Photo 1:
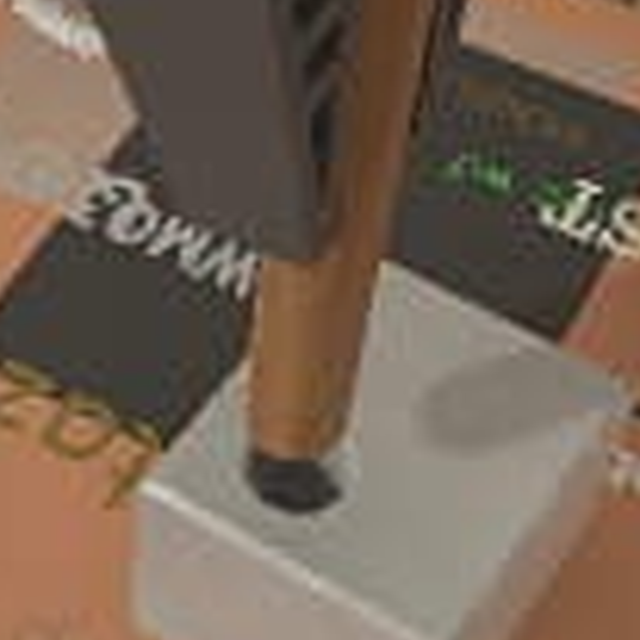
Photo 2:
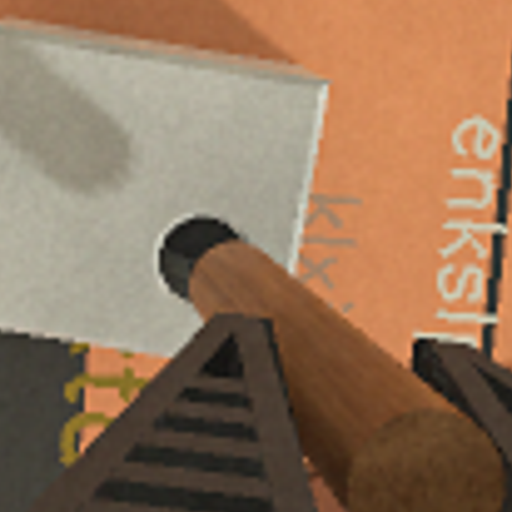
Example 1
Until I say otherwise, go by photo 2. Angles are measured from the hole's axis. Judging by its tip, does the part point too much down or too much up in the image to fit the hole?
down
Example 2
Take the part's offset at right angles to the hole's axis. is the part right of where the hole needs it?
yes
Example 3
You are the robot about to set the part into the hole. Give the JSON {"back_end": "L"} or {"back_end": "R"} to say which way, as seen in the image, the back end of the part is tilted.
{"back_end": "R"}
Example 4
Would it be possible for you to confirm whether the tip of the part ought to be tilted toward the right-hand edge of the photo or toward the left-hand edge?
It ought to be tilted toward the right-hand edge.
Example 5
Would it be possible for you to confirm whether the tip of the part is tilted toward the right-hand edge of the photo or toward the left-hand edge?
It is tilted toward the left-hand edge.
